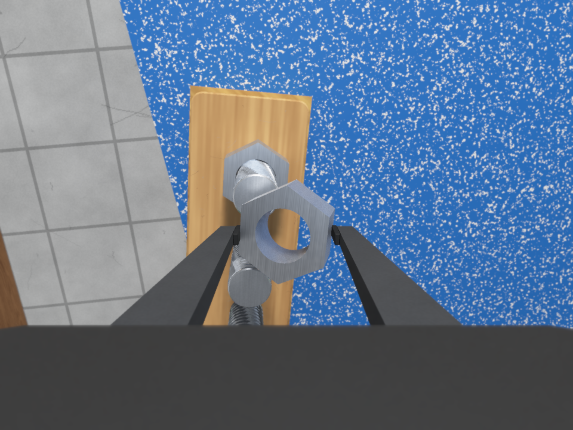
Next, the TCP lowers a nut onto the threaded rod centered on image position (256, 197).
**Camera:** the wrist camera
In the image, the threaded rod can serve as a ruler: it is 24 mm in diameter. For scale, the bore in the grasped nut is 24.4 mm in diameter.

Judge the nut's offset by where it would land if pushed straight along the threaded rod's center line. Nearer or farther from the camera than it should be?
farther
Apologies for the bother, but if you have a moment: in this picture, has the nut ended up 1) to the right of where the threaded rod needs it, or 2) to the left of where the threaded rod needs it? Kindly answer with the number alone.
1
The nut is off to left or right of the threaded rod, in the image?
Right
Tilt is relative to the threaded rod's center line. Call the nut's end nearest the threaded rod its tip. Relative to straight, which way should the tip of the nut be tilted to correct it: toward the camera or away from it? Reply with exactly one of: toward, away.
toward
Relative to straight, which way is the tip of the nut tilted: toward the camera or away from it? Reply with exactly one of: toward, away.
away
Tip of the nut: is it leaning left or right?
Right.
